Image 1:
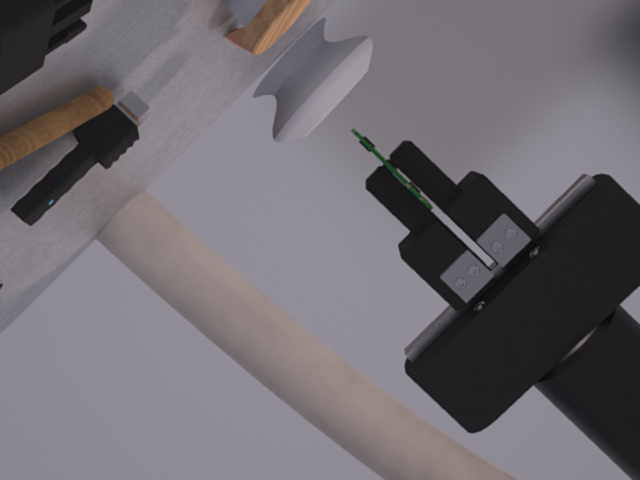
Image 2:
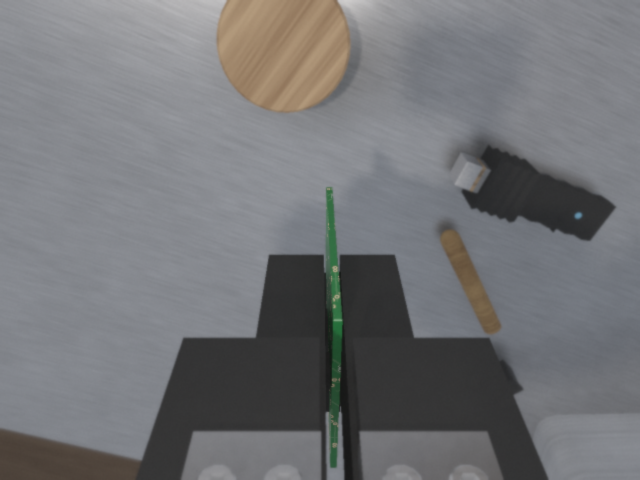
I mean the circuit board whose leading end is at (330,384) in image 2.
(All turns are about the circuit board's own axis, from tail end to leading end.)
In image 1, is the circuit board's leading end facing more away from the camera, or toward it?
toward
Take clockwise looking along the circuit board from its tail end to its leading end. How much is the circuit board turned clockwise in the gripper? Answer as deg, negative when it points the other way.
-1
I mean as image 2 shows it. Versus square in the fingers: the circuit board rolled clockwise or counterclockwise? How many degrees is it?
1° counterclockwise
